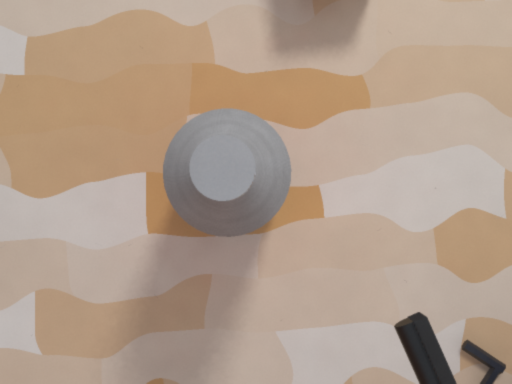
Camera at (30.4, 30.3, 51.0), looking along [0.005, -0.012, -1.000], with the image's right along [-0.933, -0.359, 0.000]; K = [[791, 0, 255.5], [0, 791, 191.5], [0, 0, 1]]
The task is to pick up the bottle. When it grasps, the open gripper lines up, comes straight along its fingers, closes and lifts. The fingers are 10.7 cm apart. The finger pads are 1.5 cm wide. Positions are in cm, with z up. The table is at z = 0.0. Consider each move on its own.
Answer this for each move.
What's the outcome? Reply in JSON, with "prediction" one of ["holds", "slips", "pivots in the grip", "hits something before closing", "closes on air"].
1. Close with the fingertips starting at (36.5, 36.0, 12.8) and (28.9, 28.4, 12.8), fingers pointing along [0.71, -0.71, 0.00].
{"prediction": "slips"}
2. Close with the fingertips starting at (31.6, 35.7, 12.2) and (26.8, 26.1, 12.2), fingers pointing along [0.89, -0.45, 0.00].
{"prediction": "closes on air"}
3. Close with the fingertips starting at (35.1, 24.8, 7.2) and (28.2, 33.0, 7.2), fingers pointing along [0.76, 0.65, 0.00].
{"prediction": "holds"}
